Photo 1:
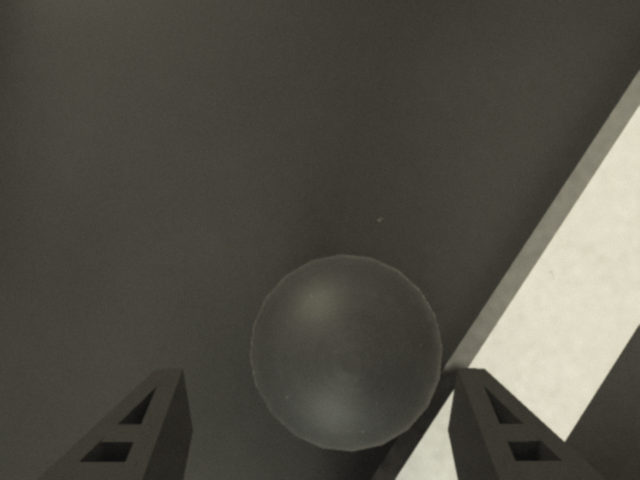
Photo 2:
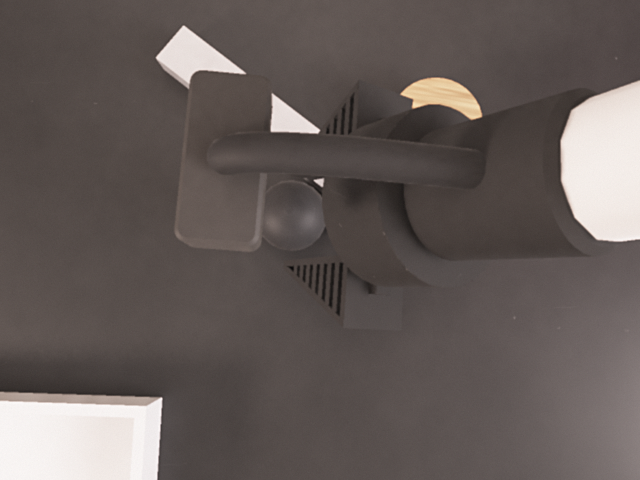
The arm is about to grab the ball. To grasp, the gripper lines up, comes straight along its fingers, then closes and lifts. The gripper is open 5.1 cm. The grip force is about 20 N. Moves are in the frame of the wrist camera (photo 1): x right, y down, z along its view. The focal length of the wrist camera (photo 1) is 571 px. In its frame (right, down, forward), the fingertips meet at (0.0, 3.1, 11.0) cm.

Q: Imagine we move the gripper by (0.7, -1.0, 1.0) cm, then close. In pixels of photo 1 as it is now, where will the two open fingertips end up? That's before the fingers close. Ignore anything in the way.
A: (231, 338) and (474, 338)

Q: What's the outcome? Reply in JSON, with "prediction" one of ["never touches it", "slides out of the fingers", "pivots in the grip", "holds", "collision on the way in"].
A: {"prediction": "slides out of the fingers"}

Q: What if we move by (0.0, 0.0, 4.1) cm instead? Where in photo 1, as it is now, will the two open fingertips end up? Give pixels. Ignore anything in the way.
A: (224, 357) and (416, 356)

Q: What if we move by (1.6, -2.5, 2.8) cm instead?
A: (280, 263) and (491, 262)

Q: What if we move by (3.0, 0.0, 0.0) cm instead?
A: (341, 400) and (605, 400)
